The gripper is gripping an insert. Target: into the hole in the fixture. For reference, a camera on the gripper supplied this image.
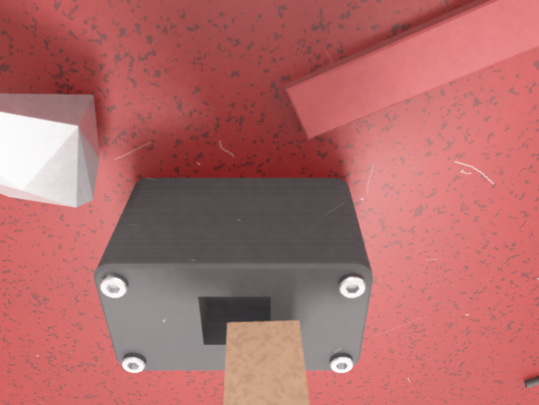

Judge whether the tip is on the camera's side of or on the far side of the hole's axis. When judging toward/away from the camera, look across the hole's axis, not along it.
camera's side
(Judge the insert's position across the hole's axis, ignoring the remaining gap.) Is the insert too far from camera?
No
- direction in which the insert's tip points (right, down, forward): [-0.04, -0.54, 0.84]
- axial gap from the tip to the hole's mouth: 8 mm
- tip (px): (263, 345)
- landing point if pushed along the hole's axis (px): (263, 320)
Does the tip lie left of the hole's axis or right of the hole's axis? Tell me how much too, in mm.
right, 7 mm
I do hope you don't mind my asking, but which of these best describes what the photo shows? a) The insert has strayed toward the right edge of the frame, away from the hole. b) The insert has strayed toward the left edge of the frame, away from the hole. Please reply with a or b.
a
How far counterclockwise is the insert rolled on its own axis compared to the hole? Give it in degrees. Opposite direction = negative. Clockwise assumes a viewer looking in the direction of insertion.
0.0
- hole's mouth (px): (235, 321)
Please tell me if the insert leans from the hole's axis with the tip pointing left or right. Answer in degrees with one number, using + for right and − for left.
-2.2
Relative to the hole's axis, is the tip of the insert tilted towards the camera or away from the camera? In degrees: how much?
away, 1.3°
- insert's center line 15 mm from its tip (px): (265, 400)
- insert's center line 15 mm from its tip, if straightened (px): (262, 401)
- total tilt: 2.5°
